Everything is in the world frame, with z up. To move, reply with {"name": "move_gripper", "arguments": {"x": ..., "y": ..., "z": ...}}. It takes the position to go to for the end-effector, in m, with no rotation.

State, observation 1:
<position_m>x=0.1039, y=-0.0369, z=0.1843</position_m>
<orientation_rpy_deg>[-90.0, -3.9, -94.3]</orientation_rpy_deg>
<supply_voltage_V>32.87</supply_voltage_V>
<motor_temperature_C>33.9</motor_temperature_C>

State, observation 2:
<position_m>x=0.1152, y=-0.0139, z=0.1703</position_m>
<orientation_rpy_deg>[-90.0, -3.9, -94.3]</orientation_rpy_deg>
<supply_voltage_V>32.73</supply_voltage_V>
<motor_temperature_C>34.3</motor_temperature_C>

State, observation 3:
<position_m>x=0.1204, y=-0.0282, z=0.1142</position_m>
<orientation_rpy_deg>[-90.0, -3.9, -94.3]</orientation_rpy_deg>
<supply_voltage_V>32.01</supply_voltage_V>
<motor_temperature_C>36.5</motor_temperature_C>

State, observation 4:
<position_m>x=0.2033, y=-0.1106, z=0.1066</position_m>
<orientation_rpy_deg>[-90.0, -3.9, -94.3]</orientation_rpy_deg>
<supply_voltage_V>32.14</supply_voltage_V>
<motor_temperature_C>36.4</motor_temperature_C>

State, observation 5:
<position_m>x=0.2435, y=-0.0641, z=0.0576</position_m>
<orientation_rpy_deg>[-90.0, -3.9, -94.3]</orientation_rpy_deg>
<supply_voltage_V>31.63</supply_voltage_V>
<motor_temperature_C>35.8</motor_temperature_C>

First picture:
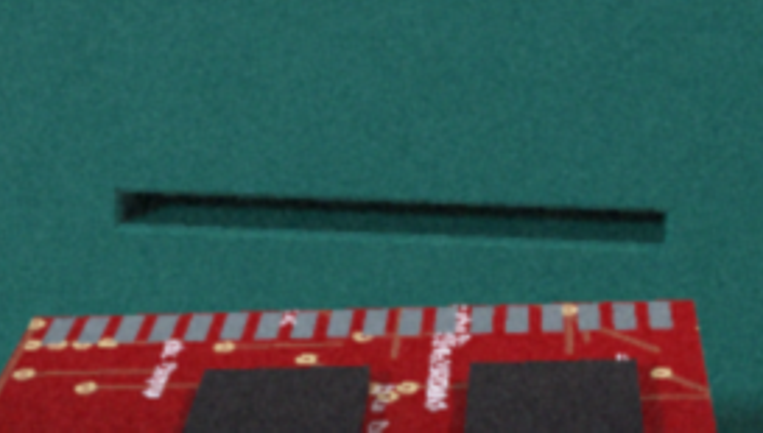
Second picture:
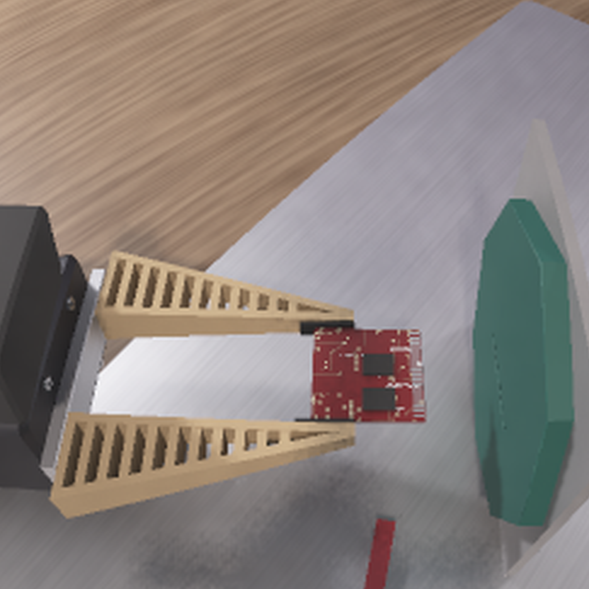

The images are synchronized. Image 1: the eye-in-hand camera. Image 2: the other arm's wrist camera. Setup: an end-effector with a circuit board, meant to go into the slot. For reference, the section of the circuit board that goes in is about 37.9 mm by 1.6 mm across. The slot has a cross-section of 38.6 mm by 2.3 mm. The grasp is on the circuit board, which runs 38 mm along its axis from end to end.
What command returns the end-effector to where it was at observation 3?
{"name": "move_gripper", "arguments": {"x": 0.1204, "y": -0.0282, "z": 0.1142}}
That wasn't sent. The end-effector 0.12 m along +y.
{"name": "move_gripper", "arguments": {"x": 0.2435, "y": 0.0559, "z": 0.0576}}
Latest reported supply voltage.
31.63 V
